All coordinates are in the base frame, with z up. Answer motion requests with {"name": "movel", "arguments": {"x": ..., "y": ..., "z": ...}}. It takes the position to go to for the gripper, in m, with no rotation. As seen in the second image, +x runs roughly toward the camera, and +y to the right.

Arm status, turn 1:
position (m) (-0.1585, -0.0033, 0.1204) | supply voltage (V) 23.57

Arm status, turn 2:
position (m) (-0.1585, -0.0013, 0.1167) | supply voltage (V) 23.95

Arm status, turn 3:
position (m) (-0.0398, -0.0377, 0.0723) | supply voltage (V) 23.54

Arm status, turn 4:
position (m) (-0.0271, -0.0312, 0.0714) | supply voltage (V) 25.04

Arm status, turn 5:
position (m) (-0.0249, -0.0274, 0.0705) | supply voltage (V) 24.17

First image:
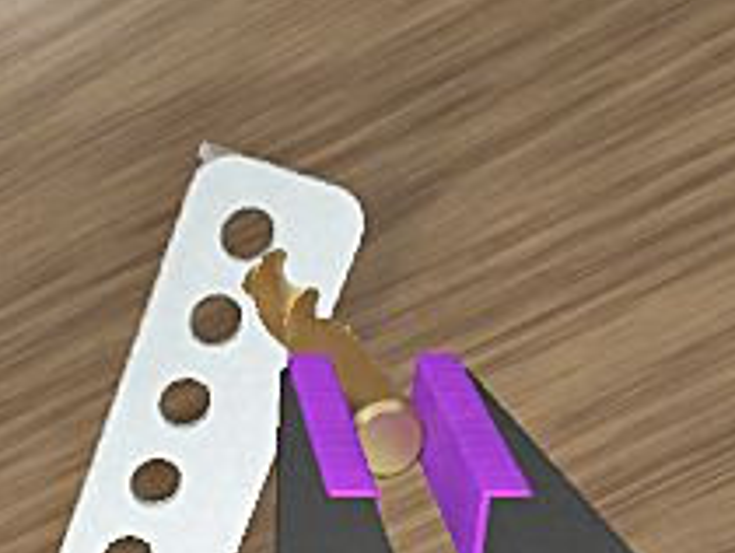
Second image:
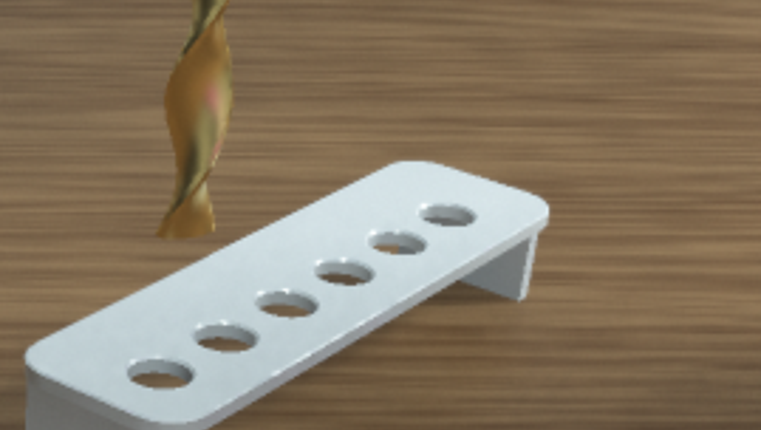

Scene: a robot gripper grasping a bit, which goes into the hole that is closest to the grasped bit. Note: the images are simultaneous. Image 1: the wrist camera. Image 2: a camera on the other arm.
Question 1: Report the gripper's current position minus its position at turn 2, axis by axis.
(0.1336, -0.0261, -0.0462)

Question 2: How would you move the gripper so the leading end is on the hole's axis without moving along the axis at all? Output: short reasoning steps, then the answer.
Now at (-0.0249, -0.0274, 0.0705)
Move by (-0.0009, -0.0020, 0.0000)
x: -0.0249 - 0.0009 = -0.0258
y: -0.0274 - 0.0020 = -0.0294
z: 0.0705 + 0.0000 = 0.0705
So: {"name": "movel", "arguments": {"x": -0.0258, "y": -0.0294, "z": 0.0705}}

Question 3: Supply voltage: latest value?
24.17 V
